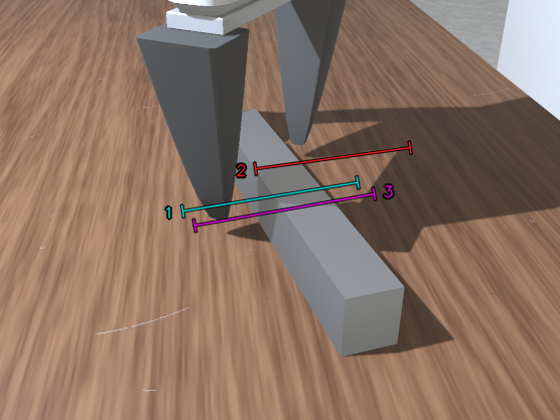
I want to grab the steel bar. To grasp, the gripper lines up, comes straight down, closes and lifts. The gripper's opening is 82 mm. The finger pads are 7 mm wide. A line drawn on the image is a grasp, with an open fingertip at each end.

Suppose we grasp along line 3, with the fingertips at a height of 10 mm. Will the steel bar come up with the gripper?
Yes
